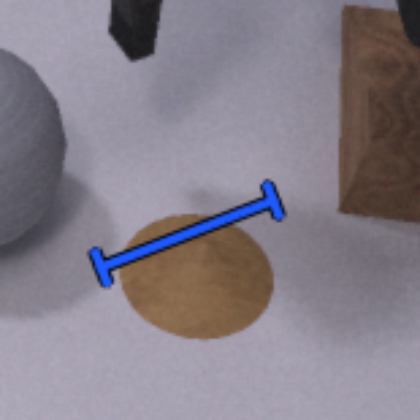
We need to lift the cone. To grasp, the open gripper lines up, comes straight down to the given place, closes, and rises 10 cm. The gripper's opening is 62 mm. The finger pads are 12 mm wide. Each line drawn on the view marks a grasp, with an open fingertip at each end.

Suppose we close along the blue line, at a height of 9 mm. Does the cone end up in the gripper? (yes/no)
no
